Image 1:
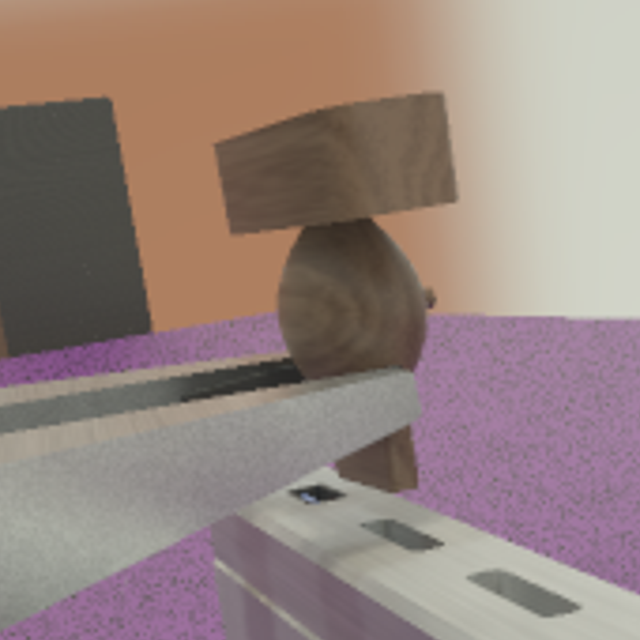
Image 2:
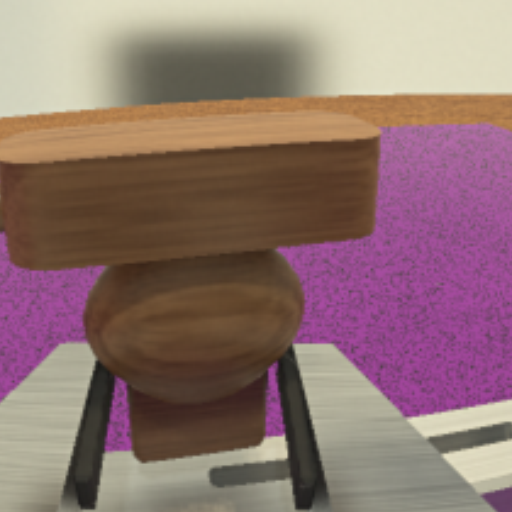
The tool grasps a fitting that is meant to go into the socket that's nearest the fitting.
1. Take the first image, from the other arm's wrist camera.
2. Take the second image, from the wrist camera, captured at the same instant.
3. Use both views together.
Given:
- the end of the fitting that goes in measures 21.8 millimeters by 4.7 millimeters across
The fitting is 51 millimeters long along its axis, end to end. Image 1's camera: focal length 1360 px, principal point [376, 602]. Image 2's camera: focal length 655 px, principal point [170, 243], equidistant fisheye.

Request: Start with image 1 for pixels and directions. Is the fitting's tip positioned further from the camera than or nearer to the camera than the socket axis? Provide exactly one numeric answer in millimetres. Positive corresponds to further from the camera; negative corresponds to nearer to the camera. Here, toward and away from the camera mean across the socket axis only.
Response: 12.5
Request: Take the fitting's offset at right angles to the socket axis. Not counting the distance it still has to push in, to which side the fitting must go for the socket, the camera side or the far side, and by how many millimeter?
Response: To the camera side, 12.5 mm.
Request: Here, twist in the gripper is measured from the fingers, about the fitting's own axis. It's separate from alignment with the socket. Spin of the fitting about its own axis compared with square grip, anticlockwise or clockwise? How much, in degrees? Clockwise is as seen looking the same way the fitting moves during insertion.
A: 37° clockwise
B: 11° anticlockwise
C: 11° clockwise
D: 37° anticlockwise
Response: B
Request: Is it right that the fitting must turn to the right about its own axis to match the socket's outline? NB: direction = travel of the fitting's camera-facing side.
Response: No
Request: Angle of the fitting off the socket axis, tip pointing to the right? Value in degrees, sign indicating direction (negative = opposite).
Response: 1
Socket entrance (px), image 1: [400, 534]
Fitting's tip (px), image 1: [377, 482]
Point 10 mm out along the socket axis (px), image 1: [391, 465]
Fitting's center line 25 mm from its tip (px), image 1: [350, 313]
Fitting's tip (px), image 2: [198, 446]
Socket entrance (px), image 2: [274, 470]
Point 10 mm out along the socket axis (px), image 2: [278, 423]
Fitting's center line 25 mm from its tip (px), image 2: [196, 313]
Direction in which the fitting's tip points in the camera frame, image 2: [0.04, 0.92, 0.38]
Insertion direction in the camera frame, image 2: [0.03, 0.93, 0.37]
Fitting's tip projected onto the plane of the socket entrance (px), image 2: [198, 470]
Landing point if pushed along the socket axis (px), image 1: [382, 516]
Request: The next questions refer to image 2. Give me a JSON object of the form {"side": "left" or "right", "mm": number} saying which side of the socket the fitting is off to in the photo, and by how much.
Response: {"side": "left", "mm": 12.7}
